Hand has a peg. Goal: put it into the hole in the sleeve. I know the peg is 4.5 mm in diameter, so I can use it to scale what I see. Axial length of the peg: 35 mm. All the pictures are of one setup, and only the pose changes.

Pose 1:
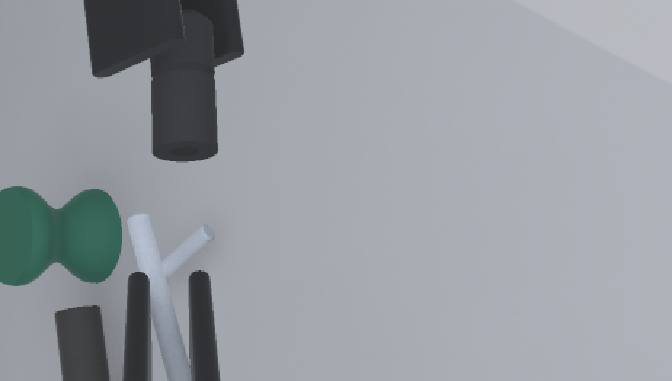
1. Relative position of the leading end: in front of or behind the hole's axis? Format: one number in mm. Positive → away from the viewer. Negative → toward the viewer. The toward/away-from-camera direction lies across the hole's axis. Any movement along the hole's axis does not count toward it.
+31.3

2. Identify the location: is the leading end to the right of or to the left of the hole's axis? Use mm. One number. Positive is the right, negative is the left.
-8.8

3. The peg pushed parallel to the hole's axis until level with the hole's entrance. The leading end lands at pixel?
(136, 203)

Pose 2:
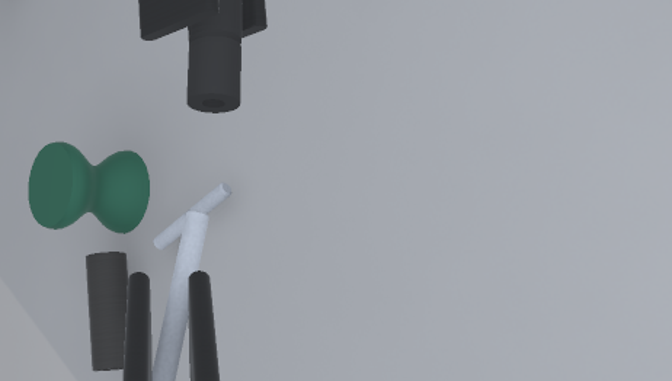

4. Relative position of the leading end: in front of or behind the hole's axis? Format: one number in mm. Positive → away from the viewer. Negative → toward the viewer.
+0.1

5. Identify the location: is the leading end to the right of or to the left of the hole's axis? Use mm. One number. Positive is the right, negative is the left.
-2.2

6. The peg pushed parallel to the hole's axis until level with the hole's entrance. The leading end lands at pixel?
(202, 103)

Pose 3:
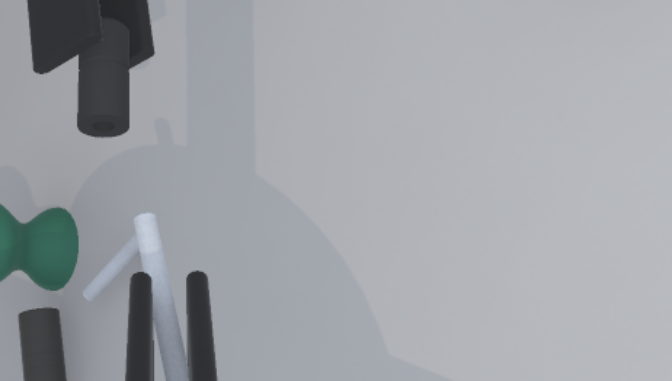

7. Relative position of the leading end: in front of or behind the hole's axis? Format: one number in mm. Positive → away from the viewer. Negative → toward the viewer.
-0.9

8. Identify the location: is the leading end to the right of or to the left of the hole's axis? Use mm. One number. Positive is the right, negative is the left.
+8.1

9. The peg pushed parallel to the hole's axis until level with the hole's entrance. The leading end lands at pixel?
(143, 124)
